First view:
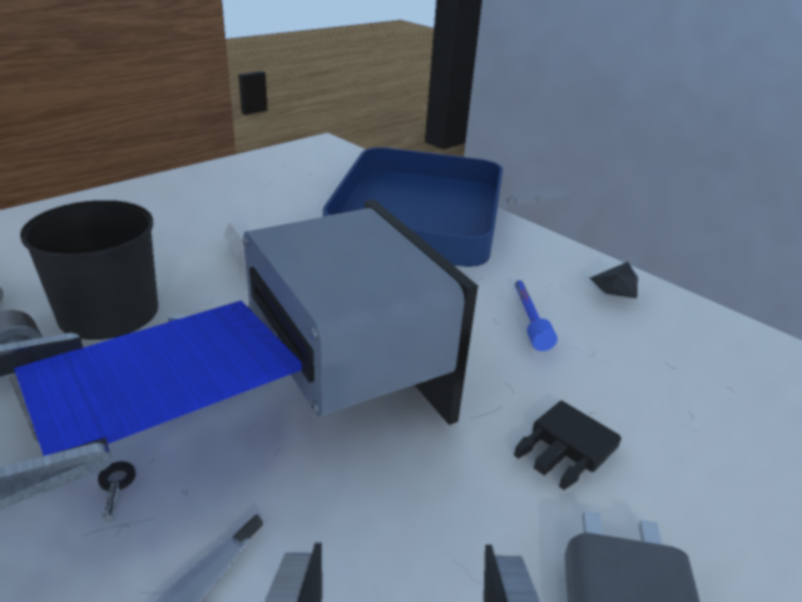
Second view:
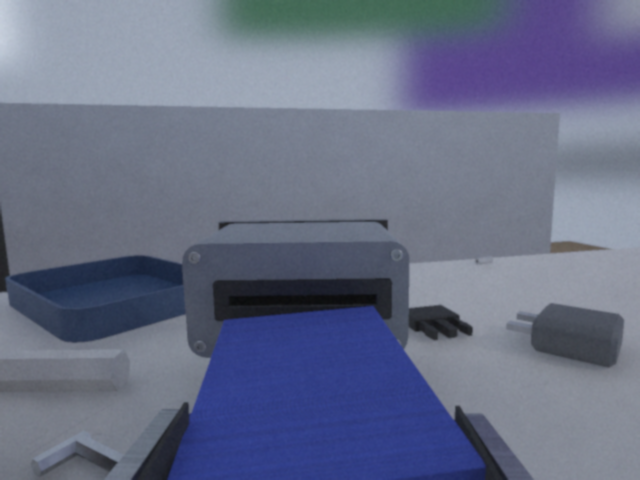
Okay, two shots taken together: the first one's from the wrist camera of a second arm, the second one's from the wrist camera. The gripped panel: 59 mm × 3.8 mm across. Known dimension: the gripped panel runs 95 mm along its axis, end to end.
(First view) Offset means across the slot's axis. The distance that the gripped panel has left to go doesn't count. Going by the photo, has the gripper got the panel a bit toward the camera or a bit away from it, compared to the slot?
A bit away from the camera, 4.3 mm.
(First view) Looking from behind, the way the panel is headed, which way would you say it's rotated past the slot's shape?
Counterclockwise.
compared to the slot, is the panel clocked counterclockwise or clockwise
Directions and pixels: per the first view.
counterclockwise
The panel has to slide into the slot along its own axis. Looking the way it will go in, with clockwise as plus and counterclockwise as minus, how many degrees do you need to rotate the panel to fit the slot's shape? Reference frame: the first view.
+3°
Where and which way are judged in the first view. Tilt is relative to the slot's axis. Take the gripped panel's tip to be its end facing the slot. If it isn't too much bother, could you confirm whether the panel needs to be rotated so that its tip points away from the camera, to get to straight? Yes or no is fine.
No
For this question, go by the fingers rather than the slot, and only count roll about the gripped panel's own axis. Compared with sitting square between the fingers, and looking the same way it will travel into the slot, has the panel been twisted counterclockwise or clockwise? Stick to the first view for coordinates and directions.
counterclockwise
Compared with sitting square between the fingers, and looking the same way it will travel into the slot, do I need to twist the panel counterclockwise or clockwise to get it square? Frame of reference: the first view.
clockwise
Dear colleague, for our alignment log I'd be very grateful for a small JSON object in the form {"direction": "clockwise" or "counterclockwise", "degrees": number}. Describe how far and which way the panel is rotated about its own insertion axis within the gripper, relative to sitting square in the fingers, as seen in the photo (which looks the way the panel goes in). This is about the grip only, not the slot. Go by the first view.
{"direction": "counterclockwise", "degrees": 4}
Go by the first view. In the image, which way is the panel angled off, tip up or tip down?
Tip up
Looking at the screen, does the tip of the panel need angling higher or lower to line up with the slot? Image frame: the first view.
Lower
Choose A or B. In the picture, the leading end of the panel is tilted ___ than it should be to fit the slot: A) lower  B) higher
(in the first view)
B
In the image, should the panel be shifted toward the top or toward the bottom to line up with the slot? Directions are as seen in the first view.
Toward the top
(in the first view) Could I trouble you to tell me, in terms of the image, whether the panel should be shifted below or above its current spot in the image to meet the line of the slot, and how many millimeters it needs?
Above, 4.1 mm
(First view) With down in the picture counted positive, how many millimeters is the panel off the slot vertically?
4.1 mm
